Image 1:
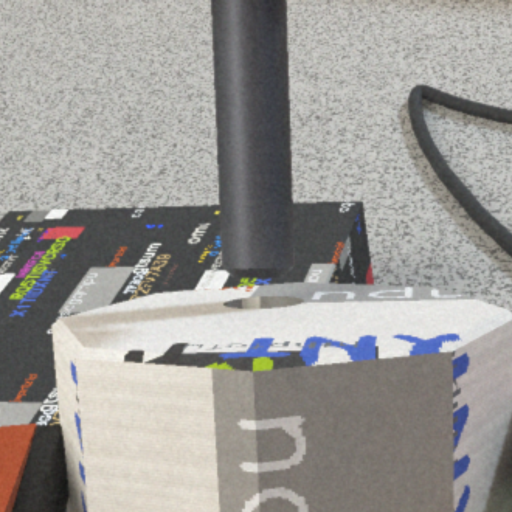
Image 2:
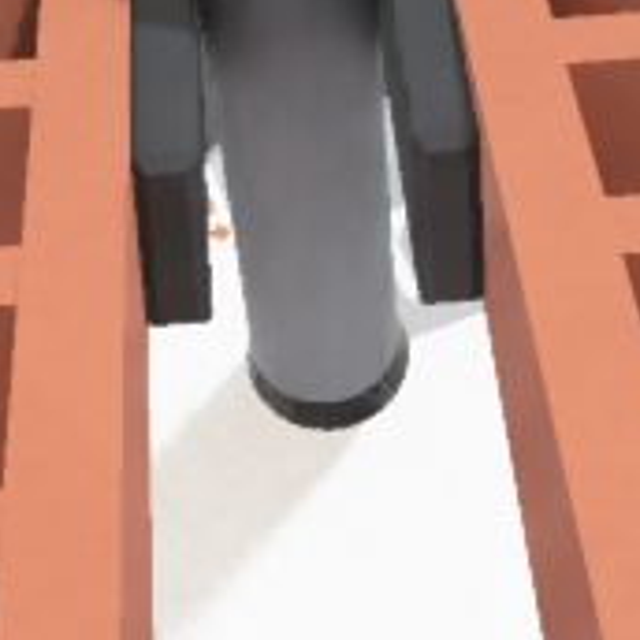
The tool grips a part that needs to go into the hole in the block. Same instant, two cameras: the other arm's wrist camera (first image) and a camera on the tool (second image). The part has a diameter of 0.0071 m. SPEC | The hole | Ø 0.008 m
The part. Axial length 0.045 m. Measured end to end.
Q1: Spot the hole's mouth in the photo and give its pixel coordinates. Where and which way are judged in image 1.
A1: (263, 302)
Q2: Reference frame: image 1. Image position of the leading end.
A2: (258, 276)
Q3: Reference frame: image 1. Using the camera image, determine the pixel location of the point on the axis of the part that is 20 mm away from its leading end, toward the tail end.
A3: (251, 65)
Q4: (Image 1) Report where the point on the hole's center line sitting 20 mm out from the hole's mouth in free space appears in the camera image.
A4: (254, 93)
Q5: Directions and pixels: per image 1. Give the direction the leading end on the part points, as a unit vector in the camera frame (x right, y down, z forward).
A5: [0.02, 0.99, 0.17]
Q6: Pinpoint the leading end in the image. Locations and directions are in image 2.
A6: (324, 343)
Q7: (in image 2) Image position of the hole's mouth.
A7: (327, 353)
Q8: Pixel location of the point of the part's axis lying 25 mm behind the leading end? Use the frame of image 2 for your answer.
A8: (295, 70)
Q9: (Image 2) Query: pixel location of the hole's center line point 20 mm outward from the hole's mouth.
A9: (315, 171)
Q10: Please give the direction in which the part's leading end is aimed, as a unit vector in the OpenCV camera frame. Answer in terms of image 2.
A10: [0.02, 0.58, 0.82]
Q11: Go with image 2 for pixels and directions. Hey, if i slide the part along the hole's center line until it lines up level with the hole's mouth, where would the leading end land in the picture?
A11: (326, 365)
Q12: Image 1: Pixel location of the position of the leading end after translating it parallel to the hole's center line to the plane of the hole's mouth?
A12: (260, 303)
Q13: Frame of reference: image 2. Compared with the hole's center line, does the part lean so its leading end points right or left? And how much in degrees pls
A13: right, 0.9°
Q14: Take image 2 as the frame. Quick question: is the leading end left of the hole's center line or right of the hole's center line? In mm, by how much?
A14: left, 0.1 mm
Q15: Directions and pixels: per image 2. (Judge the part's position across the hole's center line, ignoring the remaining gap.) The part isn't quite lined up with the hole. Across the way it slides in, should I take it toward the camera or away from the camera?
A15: away
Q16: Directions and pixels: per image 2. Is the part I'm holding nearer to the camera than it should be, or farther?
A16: It's nearer than it should be.
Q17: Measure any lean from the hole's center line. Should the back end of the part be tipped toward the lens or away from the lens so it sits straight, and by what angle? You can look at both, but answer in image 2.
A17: Toward the lens, 3.4°
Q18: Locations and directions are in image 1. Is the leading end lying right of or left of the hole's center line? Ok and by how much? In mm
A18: left, 0.4 mm
